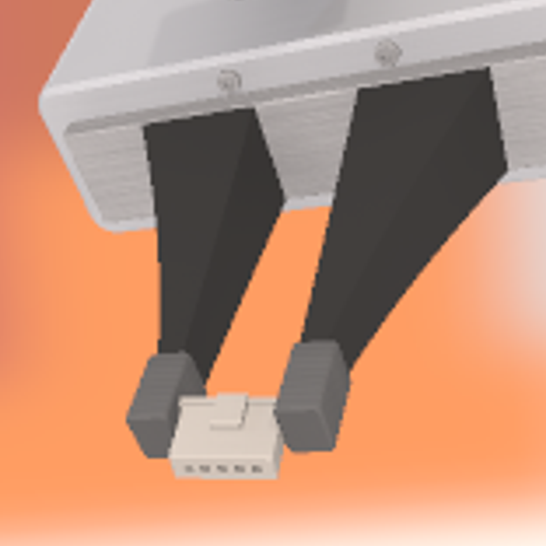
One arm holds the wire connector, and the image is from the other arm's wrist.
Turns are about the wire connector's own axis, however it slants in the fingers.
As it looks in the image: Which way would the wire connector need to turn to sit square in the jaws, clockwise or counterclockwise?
Counterclockwise

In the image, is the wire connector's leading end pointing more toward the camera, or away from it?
Toward

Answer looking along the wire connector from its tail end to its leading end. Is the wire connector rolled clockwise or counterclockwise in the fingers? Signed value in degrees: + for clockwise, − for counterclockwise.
-8

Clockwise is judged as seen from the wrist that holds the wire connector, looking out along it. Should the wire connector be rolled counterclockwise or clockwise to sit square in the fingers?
Clockwise

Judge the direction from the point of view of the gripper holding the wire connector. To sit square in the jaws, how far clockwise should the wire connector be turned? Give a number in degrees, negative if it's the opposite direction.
8
